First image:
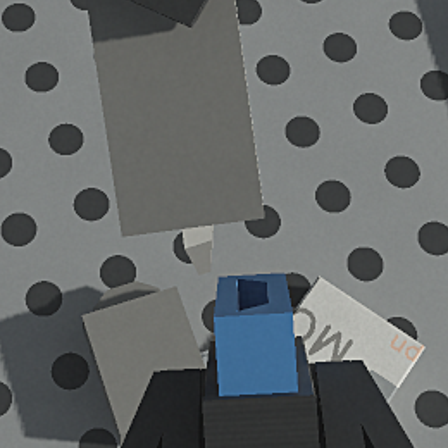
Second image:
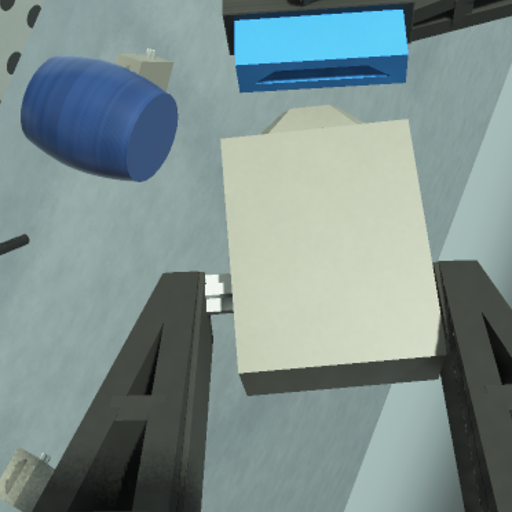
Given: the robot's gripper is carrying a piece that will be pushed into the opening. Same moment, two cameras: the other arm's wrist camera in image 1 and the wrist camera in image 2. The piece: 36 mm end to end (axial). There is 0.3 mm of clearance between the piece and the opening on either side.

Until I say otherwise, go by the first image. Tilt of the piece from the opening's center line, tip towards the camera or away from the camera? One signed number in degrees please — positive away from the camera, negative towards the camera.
+3
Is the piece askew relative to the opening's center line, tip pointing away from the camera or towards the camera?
Away
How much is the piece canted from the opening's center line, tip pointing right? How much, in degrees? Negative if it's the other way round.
+4
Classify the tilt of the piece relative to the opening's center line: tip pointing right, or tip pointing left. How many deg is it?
Right, 4 degrees
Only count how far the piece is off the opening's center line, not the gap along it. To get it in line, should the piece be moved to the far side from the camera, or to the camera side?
To the camera side, 2 mm.
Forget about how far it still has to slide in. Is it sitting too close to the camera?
No
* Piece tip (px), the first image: (205, 266)
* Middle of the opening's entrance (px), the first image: (252, 293)
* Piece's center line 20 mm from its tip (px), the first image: (176, 65)
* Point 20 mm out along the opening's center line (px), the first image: (238, 87)
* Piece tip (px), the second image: (309, 108)
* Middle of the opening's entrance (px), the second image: (321, 74)
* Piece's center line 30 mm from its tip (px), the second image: (336, 327)
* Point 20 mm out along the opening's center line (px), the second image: (330, 211)
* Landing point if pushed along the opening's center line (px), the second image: (308, 92)
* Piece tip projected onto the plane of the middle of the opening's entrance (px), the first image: (207, 292)
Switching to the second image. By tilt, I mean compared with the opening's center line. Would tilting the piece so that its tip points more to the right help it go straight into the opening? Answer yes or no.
yes
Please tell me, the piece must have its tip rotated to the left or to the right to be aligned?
To the right.
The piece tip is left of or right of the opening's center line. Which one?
Left
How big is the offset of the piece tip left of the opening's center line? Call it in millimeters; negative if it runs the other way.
+2
